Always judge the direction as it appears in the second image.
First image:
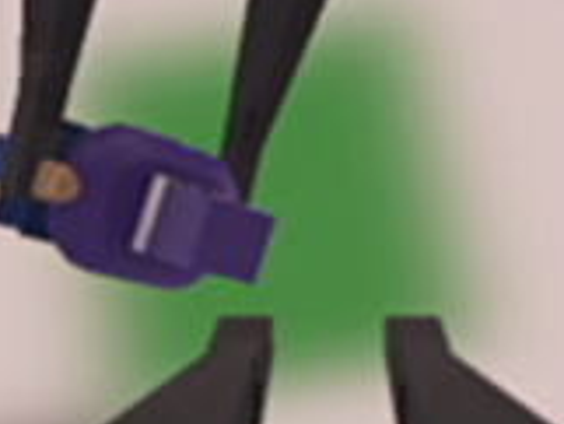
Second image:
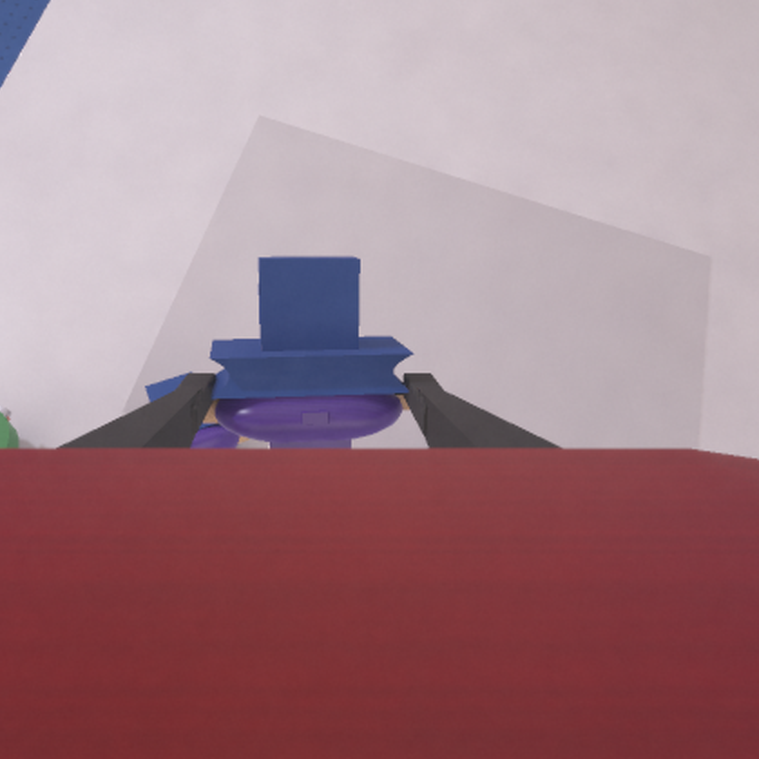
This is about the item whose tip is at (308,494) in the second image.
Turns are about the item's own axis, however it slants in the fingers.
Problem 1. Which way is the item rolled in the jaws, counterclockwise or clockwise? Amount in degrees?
6.5° counterclockwise
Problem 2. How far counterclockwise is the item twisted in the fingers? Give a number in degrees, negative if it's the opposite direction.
6.5
